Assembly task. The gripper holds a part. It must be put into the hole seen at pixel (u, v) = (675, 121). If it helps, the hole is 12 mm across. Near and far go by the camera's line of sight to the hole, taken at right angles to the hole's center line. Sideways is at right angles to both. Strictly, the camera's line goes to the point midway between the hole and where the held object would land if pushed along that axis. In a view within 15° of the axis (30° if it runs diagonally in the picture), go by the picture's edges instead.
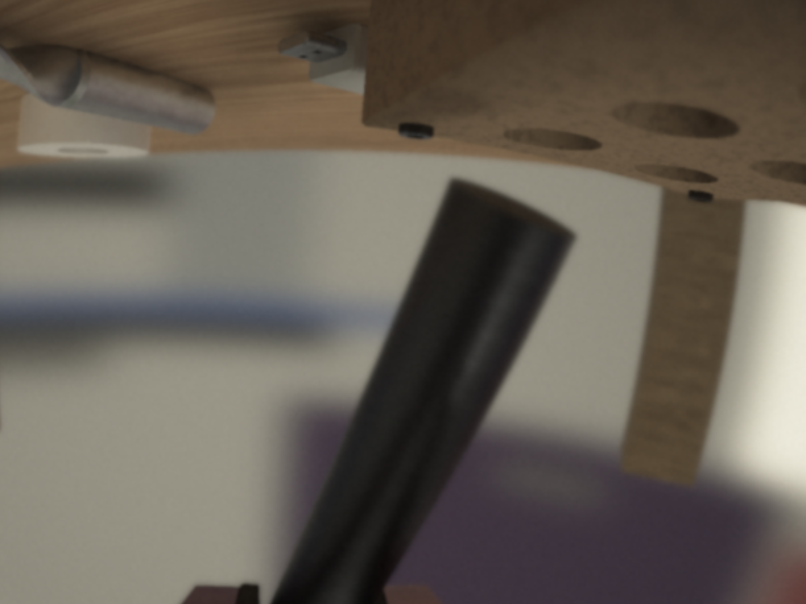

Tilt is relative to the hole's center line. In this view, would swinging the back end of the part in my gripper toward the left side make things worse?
Yes
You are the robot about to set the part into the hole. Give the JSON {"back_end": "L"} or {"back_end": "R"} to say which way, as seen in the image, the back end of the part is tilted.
{"back_end": "L"}
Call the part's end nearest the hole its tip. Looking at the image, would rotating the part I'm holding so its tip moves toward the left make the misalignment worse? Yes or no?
No
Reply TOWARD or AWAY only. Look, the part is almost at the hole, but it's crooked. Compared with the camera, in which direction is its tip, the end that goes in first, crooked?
TOWARD
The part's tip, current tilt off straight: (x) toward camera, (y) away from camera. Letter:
x
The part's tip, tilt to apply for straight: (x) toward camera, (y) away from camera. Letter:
y
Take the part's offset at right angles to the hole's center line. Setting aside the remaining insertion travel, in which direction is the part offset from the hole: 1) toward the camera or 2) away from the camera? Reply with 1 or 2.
1
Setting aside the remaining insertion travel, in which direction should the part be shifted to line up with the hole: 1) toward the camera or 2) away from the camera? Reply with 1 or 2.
2
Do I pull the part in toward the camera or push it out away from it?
Push it out away from the camera, 7.8 mm.
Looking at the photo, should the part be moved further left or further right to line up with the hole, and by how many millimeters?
Further right, 13.2 mm
